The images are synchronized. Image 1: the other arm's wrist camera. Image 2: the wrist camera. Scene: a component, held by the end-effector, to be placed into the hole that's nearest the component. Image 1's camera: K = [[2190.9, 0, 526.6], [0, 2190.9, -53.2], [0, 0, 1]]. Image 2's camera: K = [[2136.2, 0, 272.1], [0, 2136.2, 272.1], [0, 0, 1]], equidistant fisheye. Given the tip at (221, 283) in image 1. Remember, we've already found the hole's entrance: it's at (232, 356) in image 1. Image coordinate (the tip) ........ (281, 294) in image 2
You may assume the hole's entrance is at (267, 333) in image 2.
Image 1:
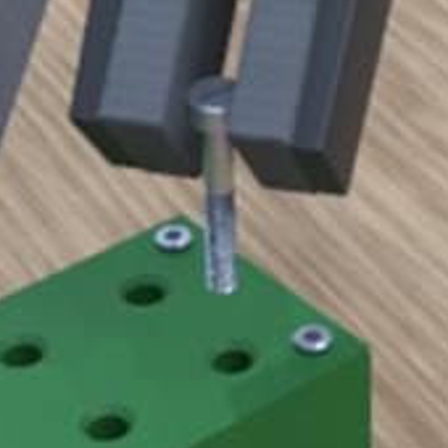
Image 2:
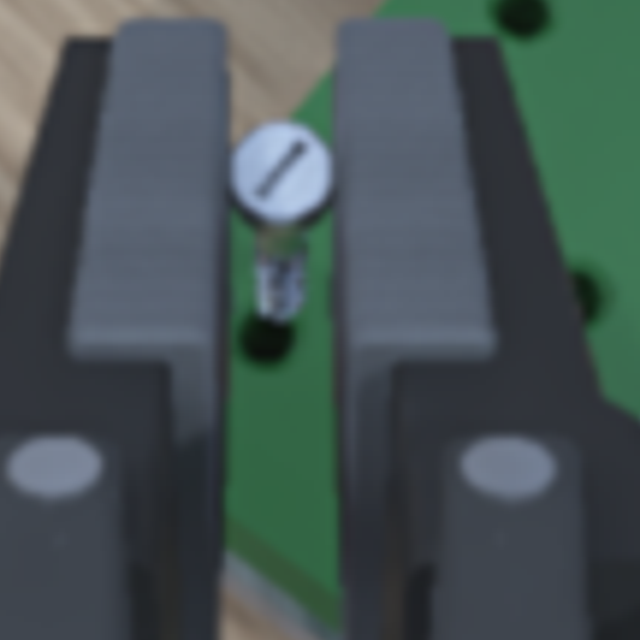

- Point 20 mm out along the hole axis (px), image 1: (226, 231)
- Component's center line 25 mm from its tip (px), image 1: (217, 123)
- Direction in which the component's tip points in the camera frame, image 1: [-0.05, 0.87, 0.50]
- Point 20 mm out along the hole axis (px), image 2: (273, 272)
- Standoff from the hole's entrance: 12.0 mm
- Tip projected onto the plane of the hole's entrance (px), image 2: (277, 329)
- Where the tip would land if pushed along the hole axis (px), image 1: (225, 357)
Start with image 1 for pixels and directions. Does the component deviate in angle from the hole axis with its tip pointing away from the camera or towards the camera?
Away
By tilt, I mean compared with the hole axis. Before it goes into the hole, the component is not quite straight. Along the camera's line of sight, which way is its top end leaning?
Toward the camera
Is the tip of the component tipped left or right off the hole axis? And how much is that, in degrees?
Left, 1 deg
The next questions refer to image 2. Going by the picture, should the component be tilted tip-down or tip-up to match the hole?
tip-up
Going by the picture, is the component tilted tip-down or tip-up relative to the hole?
tip-down
